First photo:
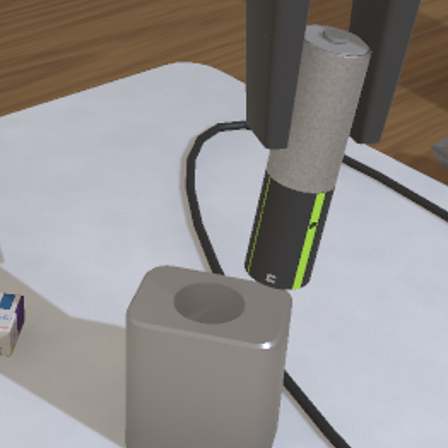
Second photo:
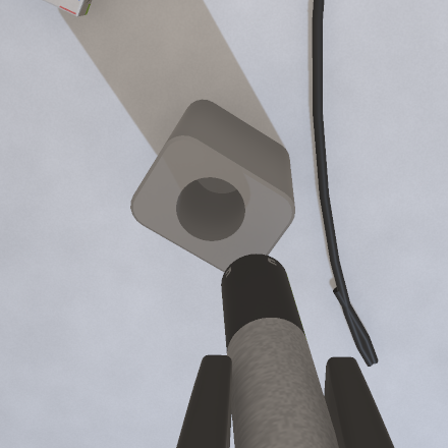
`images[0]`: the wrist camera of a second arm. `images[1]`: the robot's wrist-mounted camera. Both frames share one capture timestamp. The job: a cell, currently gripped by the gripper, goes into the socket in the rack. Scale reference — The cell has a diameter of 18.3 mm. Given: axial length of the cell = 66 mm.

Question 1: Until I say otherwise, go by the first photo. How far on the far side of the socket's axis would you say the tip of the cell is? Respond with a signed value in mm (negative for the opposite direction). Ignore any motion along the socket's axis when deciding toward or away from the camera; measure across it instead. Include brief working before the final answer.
The first photo: leading end at x=277, y=272, socket at x=209, y=302
The second photo: leading end at x=254, y=283, socket at x=210, y=209
Let g be the gap along the axis, d the offset away from the first photo's camera, and s the offset to the right in the first photo
s ≈ 17.9 mm
In the first photo it looks 9.6 mm out along the axis: 0.82 g + 0.57 d - 0.02 s = 9.6
In the second photo it looks 16.4 mm out along the axis: 0.41 g - 0.9 d + 0.14 s = 16.4
Solving: g = 17.4 mm, d = -7.5 mm
So: -7.5
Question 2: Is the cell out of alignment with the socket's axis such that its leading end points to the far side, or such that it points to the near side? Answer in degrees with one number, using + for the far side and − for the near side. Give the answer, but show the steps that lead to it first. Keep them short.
Leading end at x=277, y=272
50 mm back along its center line: x=320, y=98
If it were straight, that would be at x=295, y=98
The difference has a component of 3.7 px to the far side
At about 1.78 px/mm, that's 3.7 / 1.78 = 2.1 mm
Its tail end leans asin(2.1 / 50) = 2° that way, so its leading end points to the near side
So: -2
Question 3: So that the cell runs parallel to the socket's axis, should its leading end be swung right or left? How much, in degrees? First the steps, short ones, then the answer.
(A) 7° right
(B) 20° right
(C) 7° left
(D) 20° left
Leading end at x=277, y=272
50 mm back along its center line: x=320, y=98
If it were straight, that would be at x=295, y=98
The difference has a component of 24.7 px right
At about 4.11 px/mm, that's 24.7 / 4.11 = 6.0 mm
Its tail end leans asin(6.0 / 50) = 7° that way, so its leading end points left
So: A
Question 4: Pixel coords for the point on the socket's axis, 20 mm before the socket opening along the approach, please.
x=213, y=242
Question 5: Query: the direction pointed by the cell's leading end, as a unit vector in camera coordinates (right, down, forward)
[-0.24, 0.76, 0.60]
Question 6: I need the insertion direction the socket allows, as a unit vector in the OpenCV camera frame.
[-0.12, 0.75, 0.65]
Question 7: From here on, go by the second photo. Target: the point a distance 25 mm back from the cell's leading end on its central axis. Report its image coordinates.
x=265, y=340
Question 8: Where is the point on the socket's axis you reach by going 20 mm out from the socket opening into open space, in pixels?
x=202, y=240
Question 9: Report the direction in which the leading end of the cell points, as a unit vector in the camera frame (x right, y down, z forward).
[-0.10, -0.31, 0.94]
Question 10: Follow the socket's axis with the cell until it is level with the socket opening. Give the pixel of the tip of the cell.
x=256, y=253
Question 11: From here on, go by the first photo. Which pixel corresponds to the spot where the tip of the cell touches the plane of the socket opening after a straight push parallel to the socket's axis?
x=271, y=324
